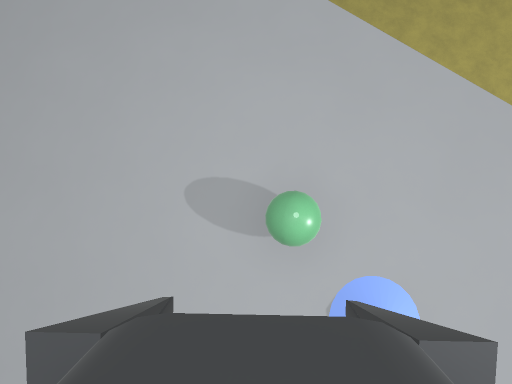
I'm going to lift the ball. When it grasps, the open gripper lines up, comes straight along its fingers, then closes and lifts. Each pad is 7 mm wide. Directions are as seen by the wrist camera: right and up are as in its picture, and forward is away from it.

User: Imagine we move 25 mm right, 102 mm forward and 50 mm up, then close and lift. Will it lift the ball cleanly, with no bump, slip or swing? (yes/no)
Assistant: no

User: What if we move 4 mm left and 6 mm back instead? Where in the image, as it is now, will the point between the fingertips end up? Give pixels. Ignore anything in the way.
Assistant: (249, 311)

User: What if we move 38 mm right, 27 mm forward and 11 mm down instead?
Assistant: (332, 308)

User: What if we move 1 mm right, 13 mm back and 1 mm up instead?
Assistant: (263, 313)

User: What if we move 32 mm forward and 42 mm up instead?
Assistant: (258, 206)

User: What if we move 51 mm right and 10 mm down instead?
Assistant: (376, 328)

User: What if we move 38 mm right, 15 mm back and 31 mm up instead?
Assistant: (358, 239)

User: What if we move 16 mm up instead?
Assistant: (259, 269)
